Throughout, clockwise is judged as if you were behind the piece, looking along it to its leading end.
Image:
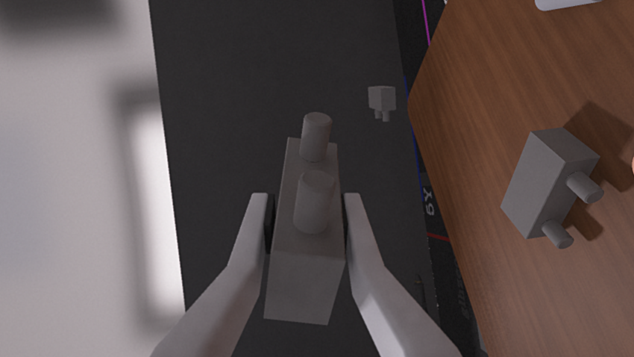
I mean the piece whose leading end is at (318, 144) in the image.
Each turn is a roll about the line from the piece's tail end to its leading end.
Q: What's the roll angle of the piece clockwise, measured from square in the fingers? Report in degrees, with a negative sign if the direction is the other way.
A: -2
